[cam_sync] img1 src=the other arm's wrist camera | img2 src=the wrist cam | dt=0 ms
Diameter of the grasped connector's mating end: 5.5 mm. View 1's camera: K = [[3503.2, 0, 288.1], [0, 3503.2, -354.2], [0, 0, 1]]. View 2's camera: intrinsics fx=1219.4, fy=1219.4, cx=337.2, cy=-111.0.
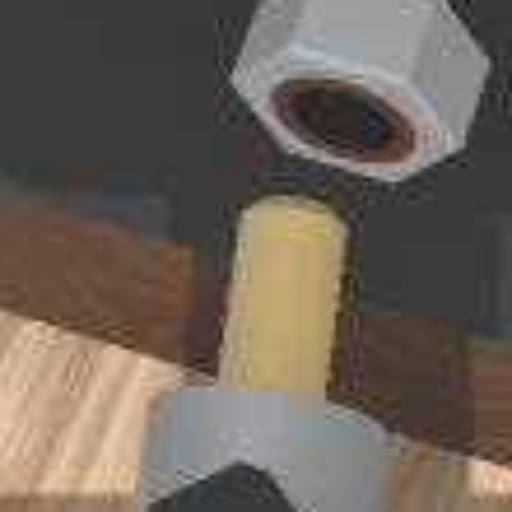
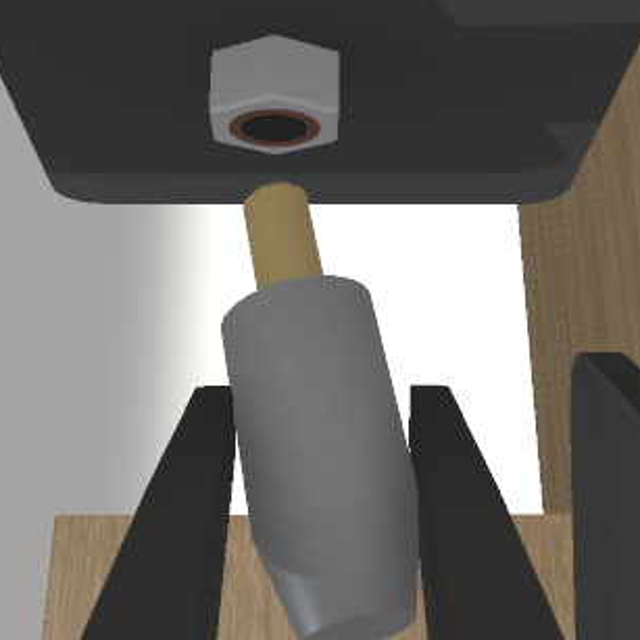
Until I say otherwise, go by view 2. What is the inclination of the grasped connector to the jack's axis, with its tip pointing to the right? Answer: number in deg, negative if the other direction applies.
-11.0

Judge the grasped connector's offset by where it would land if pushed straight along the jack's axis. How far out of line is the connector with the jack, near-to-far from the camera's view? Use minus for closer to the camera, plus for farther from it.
+0.7 mm

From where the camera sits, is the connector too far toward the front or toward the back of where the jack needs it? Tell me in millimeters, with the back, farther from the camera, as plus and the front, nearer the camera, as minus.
+0.7 mm

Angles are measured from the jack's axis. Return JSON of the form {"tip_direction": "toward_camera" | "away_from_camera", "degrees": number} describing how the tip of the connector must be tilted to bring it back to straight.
{"tip_direction": "toward_camera", "degrees": 10.8}

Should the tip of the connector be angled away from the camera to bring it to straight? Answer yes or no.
no
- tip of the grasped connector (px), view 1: [296, 207]
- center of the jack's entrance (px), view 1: [343, 120]
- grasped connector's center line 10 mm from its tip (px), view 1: [269, 398]
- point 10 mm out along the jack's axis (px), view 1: [283, 284]
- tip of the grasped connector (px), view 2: [273, 194]
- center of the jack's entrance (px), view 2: [274, 128]
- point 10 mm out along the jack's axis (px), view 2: [271, 241]
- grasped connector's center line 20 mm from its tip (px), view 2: [319, 428]
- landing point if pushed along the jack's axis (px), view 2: [274, 131]
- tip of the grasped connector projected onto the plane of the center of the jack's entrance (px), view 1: [329, 116]

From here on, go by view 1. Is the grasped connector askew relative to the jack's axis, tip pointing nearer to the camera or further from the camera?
nearer
